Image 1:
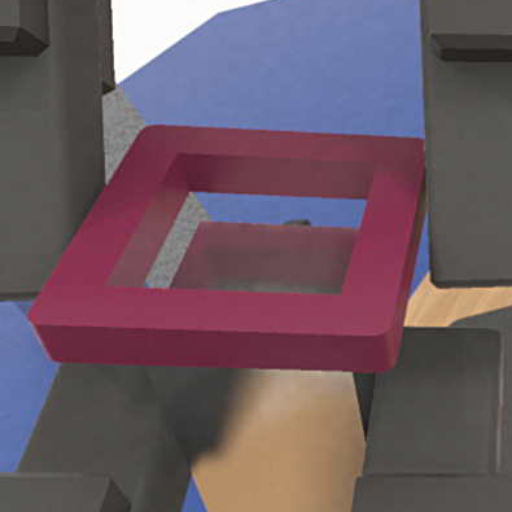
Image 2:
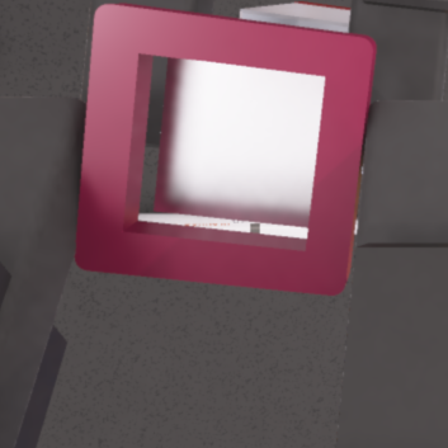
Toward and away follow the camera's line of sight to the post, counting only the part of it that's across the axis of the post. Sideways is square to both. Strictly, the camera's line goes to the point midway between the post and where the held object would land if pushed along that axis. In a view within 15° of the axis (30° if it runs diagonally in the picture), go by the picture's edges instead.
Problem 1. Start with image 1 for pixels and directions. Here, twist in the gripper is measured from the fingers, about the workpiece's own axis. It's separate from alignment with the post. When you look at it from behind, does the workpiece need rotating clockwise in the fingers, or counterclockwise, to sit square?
counterclockwise

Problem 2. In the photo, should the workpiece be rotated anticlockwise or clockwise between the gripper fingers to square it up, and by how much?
It should be rotated 7° anticlockwise between the fingers.

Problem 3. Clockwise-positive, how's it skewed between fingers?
+7°
